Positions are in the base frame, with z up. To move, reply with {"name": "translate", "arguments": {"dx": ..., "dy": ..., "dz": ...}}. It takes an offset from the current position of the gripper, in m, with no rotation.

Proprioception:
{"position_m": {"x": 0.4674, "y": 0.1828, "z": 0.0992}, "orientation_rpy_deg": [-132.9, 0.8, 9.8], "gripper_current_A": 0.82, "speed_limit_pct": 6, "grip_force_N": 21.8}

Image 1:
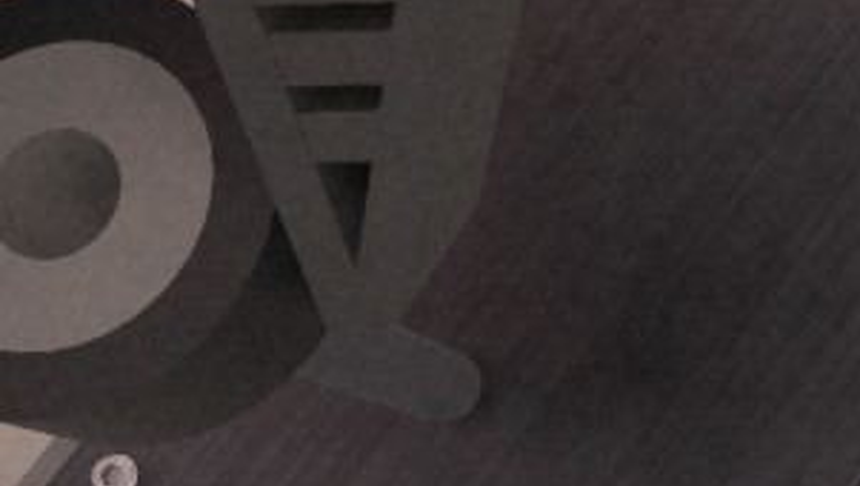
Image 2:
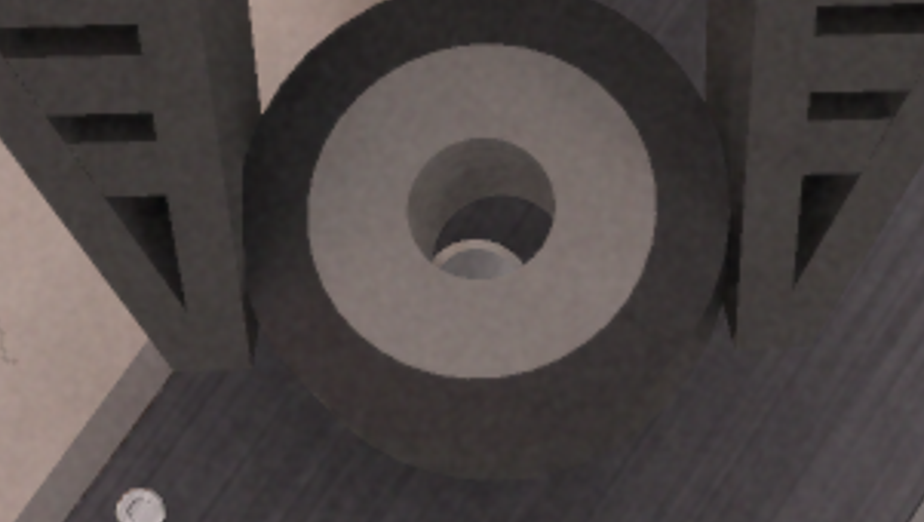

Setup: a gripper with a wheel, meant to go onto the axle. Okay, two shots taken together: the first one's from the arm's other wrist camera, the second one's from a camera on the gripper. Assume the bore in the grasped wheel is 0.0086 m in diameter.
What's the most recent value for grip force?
21.8 N

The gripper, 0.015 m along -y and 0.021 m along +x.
{"name": "translate", "arguments": {"dx": 0.0210, "dy": -0.0150, "dz": 0.0000}}
